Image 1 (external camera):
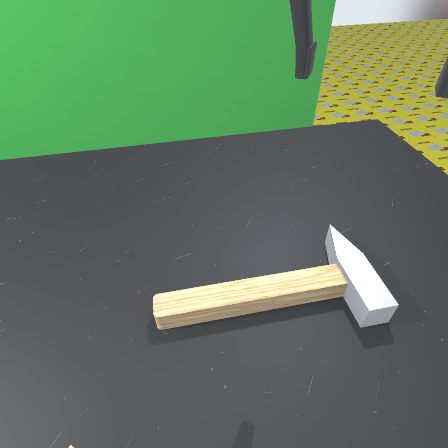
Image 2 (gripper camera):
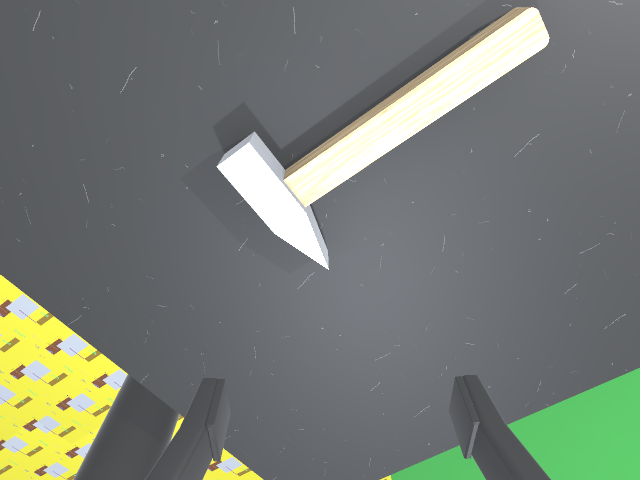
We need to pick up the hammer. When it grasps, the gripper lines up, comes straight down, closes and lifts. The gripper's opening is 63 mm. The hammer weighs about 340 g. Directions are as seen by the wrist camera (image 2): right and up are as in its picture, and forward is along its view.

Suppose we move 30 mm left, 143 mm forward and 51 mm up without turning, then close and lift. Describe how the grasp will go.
It's held firmly, and lifts cleanly.

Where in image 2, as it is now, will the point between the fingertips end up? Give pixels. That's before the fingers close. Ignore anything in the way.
(279, 228)

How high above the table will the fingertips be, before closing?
16 mm

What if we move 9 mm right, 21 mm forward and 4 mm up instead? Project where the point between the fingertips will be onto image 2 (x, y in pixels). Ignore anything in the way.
(363, 360)

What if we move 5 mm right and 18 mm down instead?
(356, 457)
